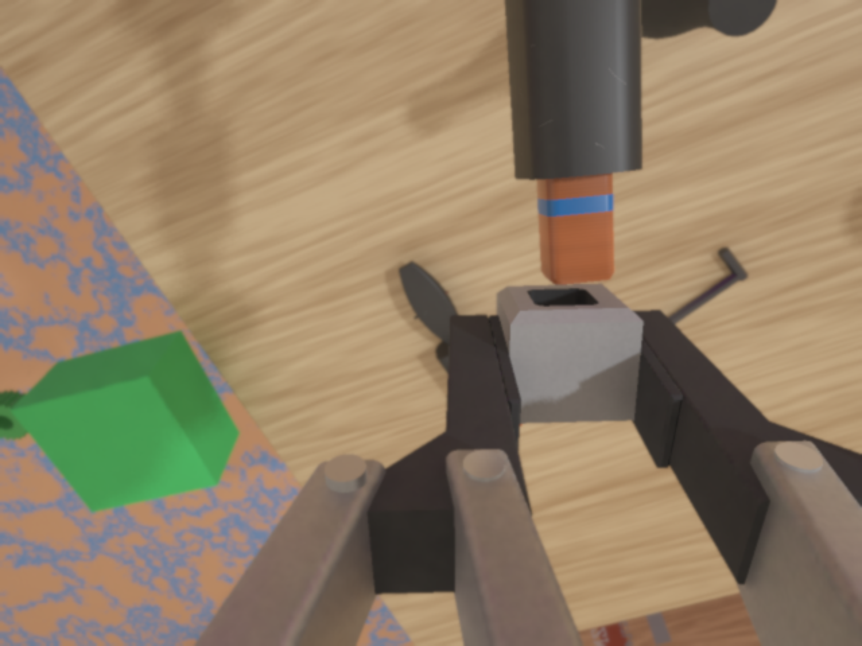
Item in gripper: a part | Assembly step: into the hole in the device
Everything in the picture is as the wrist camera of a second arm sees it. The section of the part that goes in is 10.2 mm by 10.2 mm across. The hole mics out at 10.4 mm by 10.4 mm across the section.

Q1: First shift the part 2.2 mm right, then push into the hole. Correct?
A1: No. That move goes the wrong way. Swing the part's back end 5° right and 3° closer to the camera, pivoting on its tip. Move the part 2.2 mm left. Then guide it straight in.
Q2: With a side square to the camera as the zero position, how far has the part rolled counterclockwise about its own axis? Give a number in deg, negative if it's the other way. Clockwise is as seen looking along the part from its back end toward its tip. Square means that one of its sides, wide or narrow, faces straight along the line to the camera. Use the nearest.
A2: +15
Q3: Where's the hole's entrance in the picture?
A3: (561, 296)
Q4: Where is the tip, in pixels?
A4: (576, 277)
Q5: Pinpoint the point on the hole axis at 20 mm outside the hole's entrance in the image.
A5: (567, 173)
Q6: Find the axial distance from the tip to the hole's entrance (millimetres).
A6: 3.3 mm
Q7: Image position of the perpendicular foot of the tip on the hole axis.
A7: (562, 277)
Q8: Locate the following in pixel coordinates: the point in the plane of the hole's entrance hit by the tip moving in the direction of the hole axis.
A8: (575, 296)
